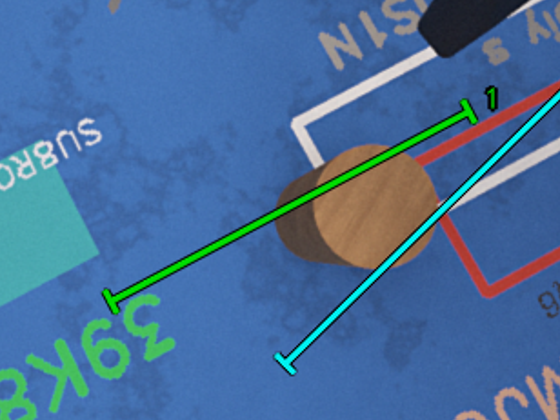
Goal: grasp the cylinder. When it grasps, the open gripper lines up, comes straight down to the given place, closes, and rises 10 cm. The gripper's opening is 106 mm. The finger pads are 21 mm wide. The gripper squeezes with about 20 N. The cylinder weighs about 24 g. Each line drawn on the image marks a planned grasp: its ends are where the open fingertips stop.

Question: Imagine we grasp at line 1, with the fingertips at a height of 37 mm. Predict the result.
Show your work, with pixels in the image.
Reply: Open fingertips: [110, 301] and [468, 111]
Way in: clear.
The fingers overlap it by 34 mm from their tips.
Width at the pads: 26 mm
Once gripped, the pads press on it head-on.
Weight: about 24 g
Center of mass: [342, 212], 7 mm horizontally from the middle of where it's gripped
The pads can hold that.
Answer: It's held firmly, and lifts cleanly.
